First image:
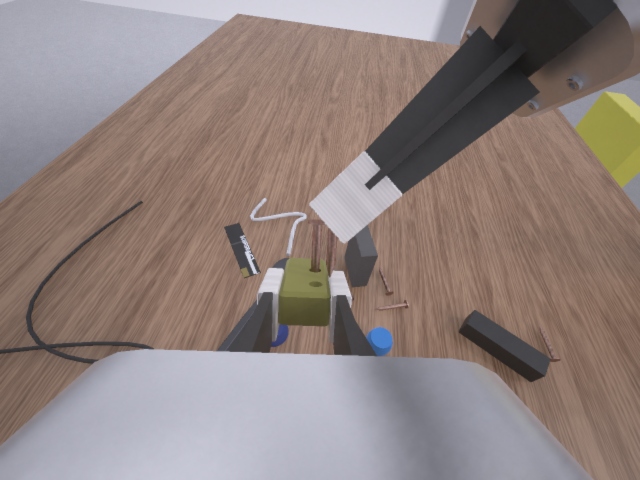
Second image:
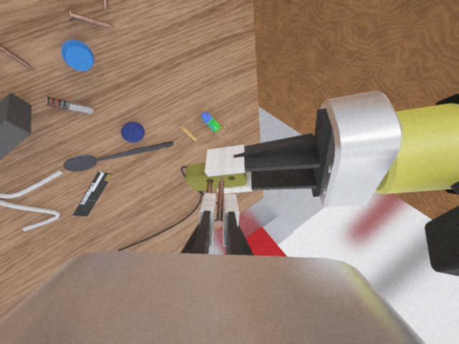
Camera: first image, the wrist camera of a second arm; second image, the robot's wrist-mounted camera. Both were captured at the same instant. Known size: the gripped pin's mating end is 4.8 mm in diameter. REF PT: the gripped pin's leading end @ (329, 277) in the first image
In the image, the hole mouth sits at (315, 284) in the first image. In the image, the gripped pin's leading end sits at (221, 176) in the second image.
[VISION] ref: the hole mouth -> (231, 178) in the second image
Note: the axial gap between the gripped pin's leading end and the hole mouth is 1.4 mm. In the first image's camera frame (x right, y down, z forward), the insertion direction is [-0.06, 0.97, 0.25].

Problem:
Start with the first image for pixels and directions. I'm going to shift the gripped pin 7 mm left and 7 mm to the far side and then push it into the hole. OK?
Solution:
Not yet. That move goes the wrong way. Move the gripped pin 7 mm left and 7 mm to the near side. Then push it straight in.
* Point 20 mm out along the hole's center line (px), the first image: (317, 244)
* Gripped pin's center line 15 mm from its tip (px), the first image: (331, 248)
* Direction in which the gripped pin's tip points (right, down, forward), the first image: [-0.06, 0.97, 0.24]
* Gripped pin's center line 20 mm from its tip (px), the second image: (220, 197)
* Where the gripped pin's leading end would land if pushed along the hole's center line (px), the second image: (221, 174)
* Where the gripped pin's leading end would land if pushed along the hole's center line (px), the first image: (329, 279)
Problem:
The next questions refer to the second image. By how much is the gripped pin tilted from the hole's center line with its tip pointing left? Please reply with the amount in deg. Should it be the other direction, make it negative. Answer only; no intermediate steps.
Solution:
0
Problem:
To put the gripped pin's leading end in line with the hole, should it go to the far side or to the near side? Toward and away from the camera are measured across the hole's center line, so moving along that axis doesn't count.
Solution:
Far side
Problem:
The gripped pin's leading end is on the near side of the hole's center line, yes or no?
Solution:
Yes
